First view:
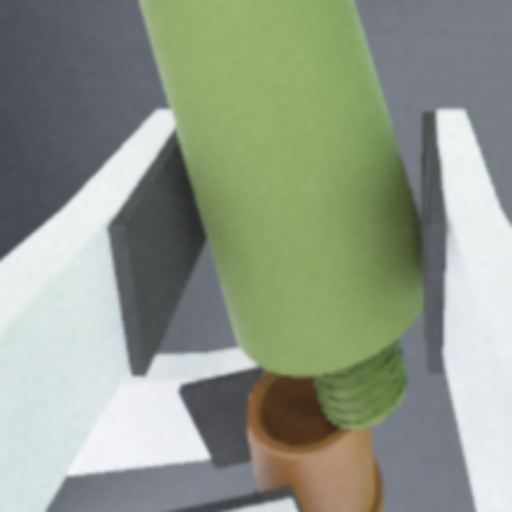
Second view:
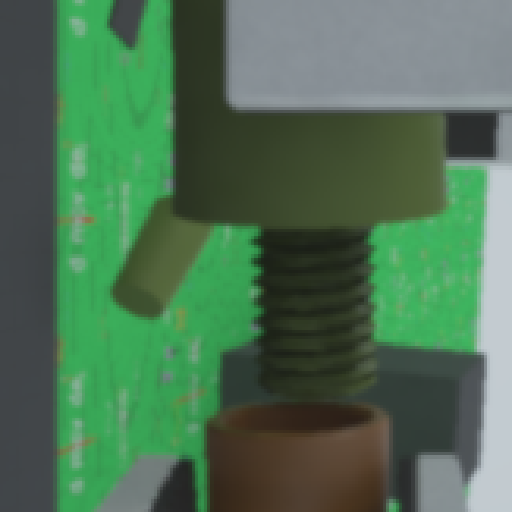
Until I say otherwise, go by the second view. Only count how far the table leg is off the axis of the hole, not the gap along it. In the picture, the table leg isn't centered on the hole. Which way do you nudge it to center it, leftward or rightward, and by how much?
Leftward, 2.4 mm

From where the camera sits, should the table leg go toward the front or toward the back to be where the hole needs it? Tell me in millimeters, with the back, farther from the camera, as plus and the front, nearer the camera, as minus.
-10.3 mm

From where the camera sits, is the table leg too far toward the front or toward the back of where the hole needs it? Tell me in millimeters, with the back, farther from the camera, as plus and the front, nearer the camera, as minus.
+10.3 mm

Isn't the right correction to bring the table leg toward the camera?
Yes

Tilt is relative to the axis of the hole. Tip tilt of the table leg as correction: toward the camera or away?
As correction, the tip should be tilted 10° toward the camera.

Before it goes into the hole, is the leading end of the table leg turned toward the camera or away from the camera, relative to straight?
away

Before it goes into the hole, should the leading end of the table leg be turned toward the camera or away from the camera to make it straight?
toward
